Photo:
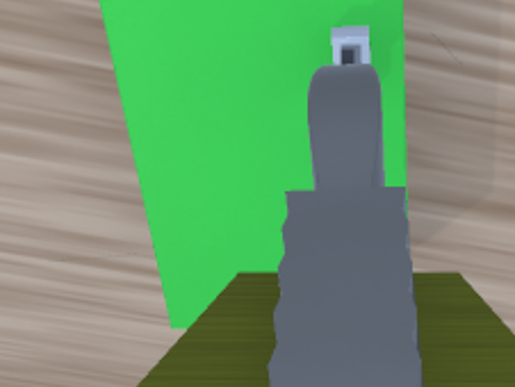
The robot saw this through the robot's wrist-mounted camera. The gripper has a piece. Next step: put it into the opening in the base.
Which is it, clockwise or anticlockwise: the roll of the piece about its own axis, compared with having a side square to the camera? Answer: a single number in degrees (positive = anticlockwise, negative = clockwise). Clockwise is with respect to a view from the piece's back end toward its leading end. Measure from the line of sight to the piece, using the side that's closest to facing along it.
3

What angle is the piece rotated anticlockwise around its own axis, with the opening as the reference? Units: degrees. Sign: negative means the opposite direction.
0

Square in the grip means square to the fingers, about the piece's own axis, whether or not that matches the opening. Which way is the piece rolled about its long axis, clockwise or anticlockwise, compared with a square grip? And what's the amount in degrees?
Anticlockwise, 3°

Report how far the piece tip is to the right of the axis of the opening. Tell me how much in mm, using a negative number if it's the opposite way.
-0.5
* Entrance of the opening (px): (352, 70)
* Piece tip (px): (348, 70)
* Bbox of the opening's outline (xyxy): [340, 43, 363, 96]
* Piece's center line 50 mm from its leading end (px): (348, 312)
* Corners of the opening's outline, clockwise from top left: (340, 44), (360, 43), (363, 95), (343, 96)
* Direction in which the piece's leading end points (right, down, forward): [0.00, -0.51, 0.86]
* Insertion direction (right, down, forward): [0.00, -0.51, 0.86]

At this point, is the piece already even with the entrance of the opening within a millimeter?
Yes
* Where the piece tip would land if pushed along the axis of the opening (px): (348, 70)
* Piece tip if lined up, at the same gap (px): (352, 70)
